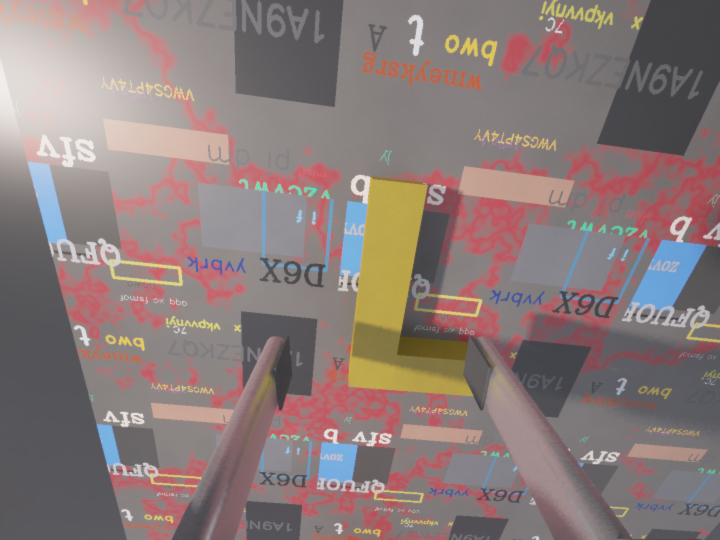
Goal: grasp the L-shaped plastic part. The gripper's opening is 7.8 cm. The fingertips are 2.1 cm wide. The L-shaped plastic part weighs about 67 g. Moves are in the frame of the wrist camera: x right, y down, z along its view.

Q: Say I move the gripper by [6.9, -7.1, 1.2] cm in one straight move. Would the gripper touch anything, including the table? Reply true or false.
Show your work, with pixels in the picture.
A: Path of the gripper's tip: [378, 355] to [519, 201]
Height above the table: 4.4 cm to 0.7 cm
After 6.9 cm, a finger hits the L-shaped plastic part at [392, 267].
Answer: true

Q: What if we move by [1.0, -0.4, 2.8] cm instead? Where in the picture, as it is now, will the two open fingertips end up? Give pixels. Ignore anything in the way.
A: [321, 332] and [465, 332]

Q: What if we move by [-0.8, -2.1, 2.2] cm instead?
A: [285, 303] and [435, 303]

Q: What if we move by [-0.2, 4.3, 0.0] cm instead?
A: [287, 452] and [462, 451]

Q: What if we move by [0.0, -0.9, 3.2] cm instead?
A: [304, 322] and [445, 322]
